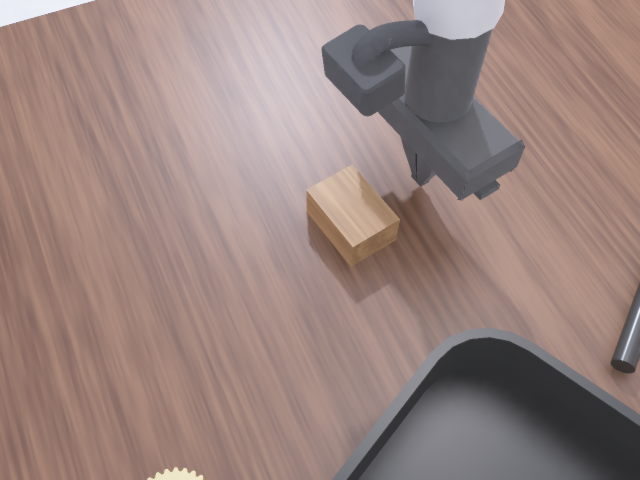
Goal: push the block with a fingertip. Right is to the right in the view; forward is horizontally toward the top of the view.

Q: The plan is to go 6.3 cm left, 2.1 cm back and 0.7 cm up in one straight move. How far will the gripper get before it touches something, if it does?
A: About 4.2 cm
